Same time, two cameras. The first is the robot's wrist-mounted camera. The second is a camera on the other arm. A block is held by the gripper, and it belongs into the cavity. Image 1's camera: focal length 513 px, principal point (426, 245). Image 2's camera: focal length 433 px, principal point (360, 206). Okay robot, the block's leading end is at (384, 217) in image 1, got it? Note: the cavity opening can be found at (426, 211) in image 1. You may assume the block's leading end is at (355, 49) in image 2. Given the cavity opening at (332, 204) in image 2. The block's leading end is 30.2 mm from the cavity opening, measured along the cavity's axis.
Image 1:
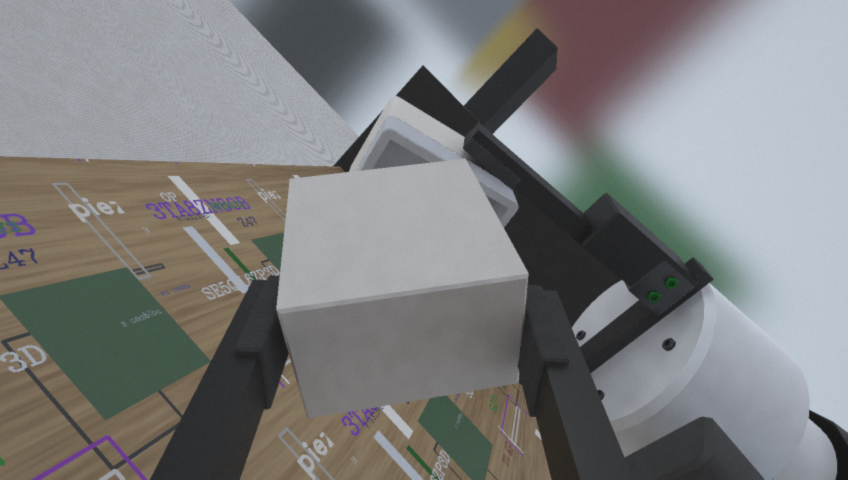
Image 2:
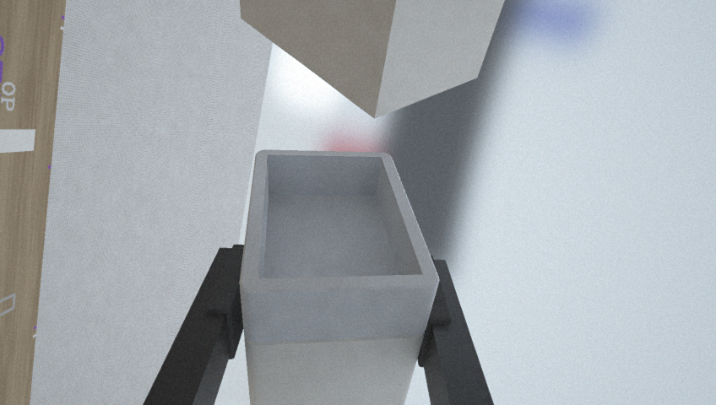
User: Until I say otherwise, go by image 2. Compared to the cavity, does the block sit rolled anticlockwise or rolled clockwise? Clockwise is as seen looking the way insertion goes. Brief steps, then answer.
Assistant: Across its leading end, its midline runs from (301, 64) to (400, 37)
Matched to the cavity, that would run from (289, 44) to (418, 54)
So it's rolled about 35° anticlockwise
Final answer: anticlockwise
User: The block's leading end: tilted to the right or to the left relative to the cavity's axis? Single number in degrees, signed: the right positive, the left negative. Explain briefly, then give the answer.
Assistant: Leading end at (355, 49)
10 mm back along its center line: (361, 3)
If it were straight, that would be at (359, 0)
The difference has a component of 1.7 px to the right
At about 4.83 px/mm, that's 1.7 / 4.83 = 0.4 mm
Its tail end leans asin(0.4 / 10) = 2° that way, so its leading end points to the left
Final answer: -2
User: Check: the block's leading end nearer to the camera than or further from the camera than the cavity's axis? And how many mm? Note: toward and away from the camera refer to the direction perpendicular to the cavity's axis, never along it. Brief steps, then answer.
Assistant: Image 2: leading end at (355, 49), cavity at (332, 204)
Image 1: leading end at (384, 217), cavity at (426, 211)
Let g be the gap along the axis, d the offset away from image 2's camera, and s the offset to the right in image 2
s ≈ 2.2 mm
In image 2 it looks 34.8 mm out along the axis: 0.82 g + 0.57 d - 0.01 s = 34.8
In image 1 it looks 1.3 mm out along the axis: 0.44 g - 0.59 d - 0.68 s = 1.3
Solving: g = 30.1 mm, d = 17.7 mm
Final answer: further, 17.7 mm
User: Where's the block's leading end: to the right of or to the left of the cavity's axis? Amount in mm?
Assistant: right, 2.2 mm
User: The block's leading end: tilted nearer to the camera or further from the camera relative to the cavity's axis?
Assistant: further
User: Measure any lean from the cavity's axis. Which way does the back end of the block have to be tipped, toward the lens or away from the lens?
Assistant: Away from the lens
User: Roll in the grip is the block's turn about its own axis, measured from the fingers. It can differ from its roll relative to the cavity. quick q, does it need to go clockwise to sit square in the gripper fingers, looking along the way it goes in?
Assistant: yes
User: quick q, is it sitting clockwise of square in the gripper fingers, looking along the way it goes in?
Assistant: no
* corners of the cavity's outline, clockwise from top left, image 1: (390, 139), (508, 208), (458, 273), (345, 214)
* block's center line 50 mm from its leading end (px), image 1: (410, 348)
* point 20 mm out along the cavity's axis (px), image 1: (427, 239)
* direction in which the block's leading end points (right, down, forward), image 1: [-0.17, -0.56, 0.81]
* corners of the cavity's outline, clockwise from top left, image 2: (267, 154), (381, 157), (422, 274), (257, 278)
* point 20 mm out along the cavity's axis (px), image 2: (338, 124)
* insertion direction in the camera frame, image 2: [-0.10, 0.81, 0.57]
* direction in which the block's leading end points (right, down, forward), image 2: [-0.13, 0.70, 0.71]
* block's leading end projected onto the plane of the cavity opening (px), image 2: (344, 167)
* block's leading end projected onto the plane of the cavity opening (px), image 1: (390, 175)
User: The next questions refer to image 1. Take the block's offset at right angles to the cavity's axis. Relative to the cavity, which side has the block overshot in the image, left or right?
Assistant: Left
